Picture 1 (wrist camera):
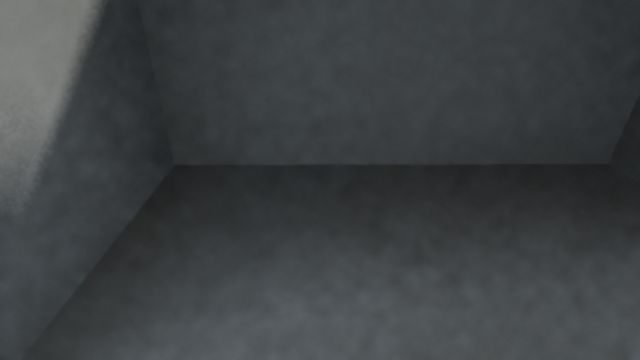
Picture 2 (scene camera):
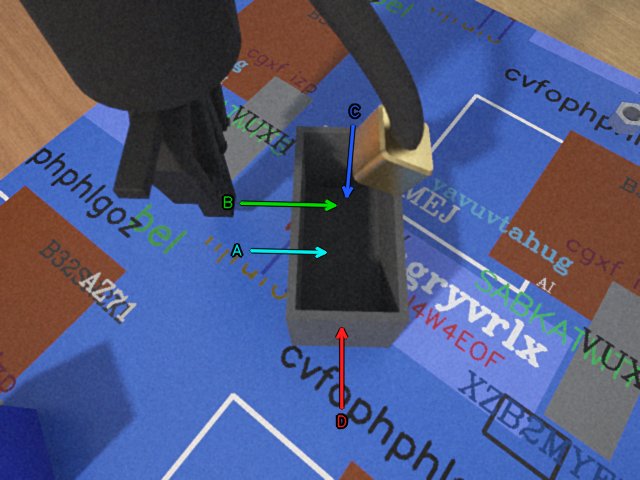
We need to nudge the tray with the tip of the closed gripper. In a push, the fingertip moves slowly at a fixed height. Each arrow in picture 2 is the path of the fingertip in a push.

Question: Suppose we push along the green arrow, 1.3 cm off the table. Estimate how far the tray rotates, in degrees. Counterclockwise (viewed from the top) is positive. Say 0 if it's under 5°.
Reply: -23
